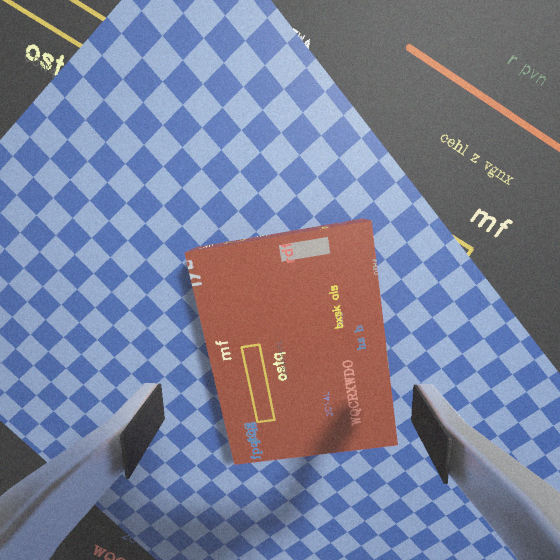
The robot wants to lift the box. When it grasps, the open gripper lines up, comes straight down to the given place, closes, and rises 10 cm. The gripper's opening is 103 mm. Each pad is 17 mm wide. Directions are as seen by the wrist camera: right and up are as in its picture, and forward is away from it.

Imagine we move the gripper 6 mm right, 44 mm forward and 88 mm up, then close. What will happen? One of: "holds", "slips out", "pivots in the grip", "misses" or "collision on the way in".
slips out

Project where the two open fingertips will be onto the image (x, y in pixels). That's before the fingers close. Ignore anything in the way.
(200, 212) and (391, 208)
